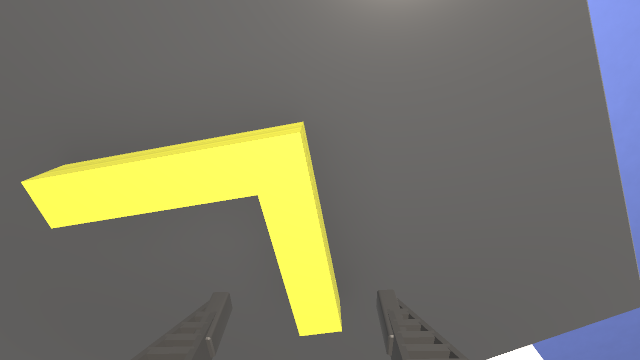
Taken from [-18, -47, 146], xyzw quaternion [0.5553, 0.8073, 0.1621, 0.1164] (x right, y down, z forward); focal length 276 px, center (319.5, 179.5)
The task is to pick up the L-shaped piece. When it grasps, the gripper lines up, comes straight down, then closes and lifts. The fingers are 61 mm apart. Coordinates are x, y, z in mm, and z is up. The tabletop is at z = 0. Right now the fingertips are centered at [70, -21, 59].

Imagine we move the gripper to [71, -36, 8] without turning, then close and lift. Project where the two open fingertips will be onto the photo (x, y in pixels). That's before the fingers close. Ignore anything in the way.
[232, 225] and [337, 223]

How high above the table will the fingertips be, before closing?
8 mm

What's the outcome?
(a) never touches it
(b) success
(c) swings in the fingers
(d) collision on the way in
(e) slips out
b

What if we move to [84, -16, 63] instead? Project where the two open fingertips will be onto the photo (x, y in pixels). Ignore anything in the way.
[231, 333] and [374, 331]

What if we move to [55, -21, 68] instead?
[232, 293] and [397, 291]

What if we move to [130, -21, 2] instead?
[235, 295] and [323, 294]

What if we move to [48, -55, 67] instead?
[144, 248] and [318, 245]

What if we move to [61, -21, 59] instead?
[236, 285] and [385, 283]

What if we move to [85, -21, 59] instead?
[223, 324] and [361, 323]
